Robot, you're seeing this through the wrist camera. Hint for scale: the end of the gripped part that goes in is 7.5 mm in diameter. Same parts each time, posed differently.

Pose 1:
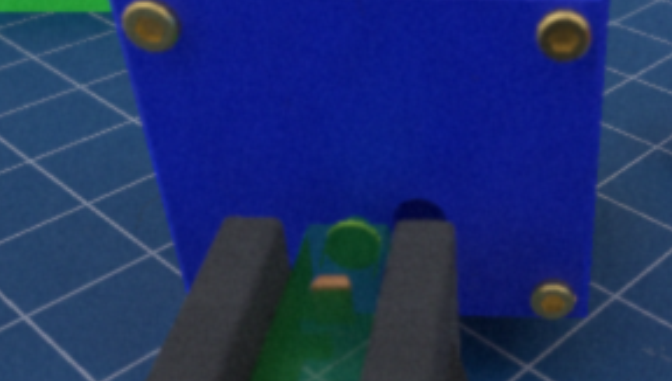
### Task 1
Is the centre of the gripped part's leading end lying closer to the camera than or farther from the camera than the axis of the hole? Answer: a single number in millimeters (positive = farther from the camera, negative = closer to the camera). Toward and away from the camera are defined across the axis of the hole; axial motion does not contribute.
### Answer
3.2
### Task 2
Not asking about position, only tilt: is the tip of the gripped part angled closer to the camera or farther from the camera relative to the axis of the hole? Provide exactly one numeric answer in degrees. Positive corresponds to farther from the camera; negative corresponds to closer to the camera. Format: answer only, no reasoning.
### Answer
2

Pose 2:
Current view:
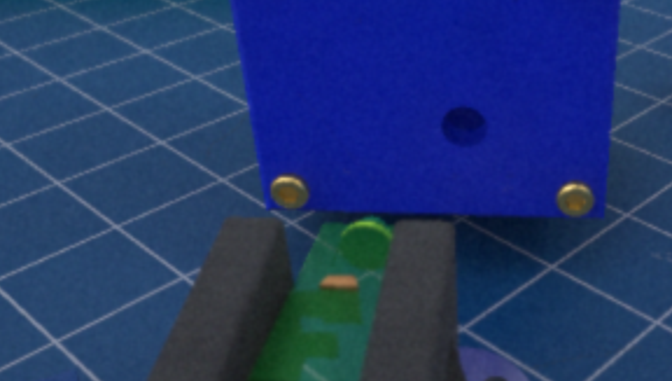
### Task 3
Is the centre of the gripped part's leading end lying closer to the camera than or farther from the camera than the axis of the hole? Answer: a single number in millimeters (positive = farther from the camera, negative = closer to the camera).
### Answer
2.7
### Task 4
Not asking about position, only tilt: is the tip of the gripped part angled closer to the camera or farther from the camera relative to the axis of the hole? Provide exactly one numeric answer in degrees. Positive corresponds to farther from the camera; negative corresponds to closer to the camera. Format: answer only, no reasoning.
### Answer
0

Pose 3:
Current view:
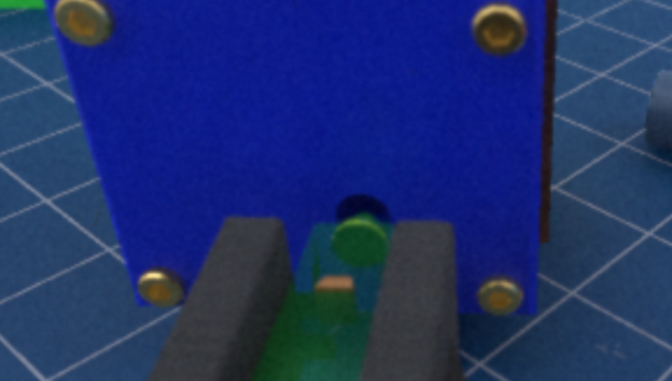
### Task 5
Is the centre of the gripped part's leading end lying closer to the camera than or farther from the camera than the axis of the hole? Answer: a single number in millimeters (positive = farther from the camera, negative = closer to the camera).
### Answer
1.2

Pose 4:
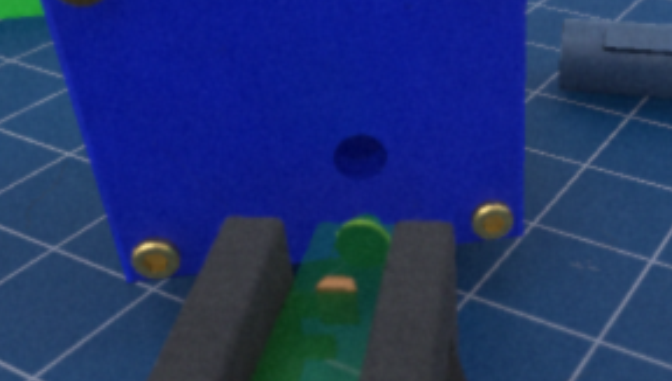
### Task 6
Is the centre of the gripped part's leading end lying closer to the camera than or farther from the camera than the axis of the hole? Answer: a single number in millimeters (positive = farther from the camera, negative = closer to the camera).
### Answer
5.6
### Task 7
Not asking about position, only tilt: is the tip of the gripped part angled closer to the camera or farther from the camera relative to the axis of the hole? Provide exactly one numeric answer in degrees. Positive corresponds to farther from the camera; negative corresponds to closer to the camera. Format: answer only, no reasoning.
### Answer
0

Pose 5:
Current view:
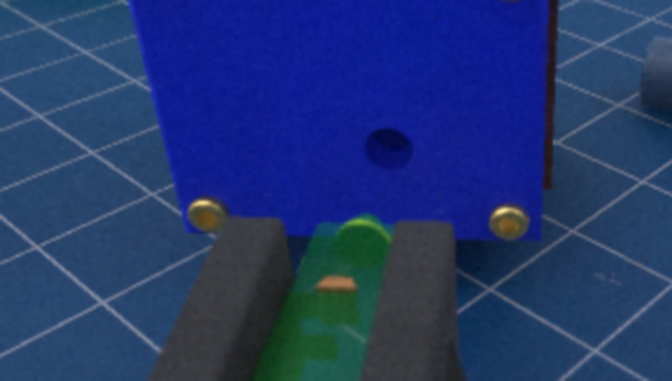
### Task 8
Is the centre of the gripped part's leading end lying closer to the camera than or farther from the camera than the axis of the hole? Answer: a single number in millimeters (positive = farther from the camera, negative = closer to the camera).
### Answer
0.0
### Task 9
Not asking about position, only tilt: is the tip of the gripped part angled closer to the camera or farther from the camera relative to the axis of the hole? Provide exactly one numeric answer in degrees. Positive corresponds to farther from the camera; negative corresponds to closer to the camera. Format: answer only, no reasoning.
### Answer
0

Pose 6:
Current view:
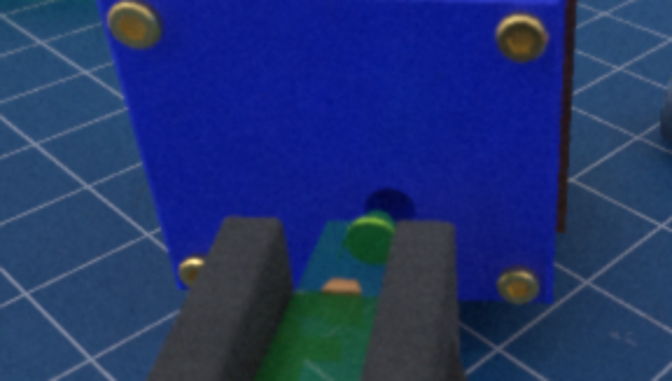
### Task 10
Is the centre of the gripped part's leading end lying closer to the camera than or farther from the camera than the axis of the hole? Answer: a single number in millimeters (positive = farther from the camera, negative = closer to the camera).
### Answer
-3.0
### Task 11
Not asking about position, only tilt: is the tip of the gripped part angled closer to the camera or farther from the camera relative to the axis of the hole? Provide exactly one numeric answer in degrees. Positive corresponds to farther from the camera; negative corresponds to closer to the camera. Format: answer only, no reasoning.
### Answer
-2
